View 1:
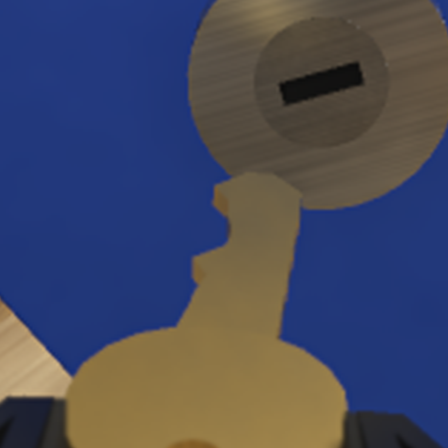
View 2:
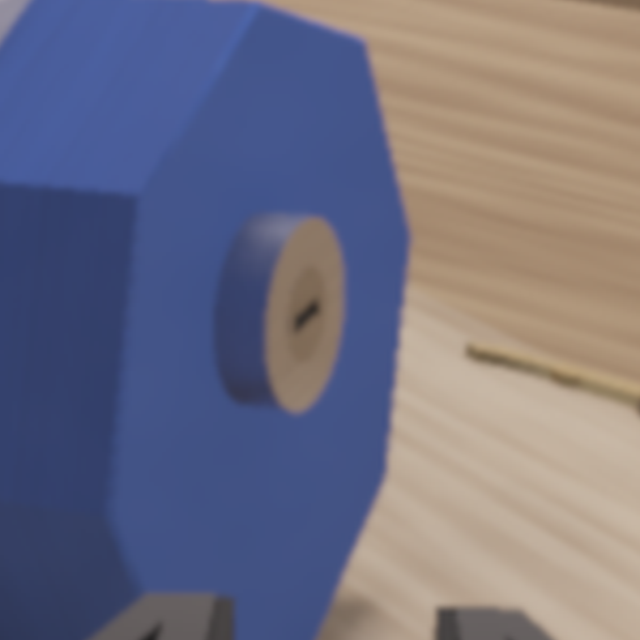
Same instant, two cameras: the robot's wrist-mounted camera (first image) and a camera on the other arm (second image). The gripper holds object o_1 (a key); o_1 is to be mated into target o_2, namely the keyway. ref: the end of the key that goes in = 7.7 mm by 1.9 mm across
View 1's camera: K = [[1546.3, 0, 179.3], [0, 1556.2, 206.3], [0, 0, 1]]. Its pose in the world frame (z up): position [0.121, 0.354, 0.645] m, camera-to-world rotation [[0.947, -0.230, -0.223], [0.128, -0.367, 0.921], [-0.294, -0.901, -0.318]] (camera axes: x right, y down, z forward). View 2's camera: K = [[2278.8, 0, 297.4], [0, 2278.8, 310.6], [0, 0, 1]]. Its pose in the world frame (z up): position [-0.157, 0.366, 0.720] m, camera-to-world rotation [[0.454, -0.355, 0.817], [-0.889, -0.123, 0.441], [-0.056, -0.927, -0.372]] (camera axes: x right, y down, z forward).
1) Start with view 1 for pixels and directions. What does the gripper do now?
Swing the key's tail end 5 degrees right and 8 degrees towards the camera, pivoting on its leading end. Roll it 19 degrees counterclockwise, as seen from its tail end. Shift the key 6 mm right and 1 mm towards the camera. Then push it straight in.
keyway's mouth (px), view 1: [321, 83]
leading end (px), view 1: [260, 182]
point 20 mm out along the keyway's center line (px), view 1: [324, 146]
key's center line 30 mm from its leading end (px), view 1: [213, 384]
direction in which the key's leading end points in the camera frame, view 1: [0.15, -0.48, 0.86]
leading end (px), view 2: [468, 349]
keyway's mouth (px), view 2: [306, 314]
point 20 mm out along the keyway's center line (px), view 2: [441, 329]
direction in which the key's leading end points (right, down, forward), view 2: [-0.86, -0.25, 0.45]
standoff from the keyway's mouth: 26 mm
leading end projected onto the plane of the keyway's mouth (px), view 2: [289, 328]
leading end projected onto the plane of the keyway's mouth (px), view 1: [265, 96]
